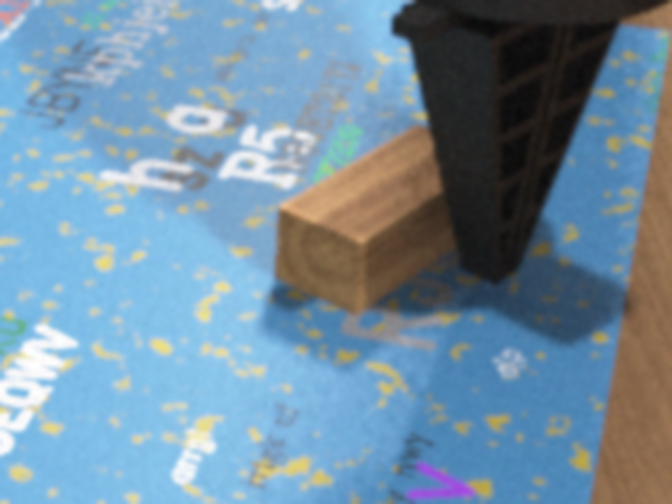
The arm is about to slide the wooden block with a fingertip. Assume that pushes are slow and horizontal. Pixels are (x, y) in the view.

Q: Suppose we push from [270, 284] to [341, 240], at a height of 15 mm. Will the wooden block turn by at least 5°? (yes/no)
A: no
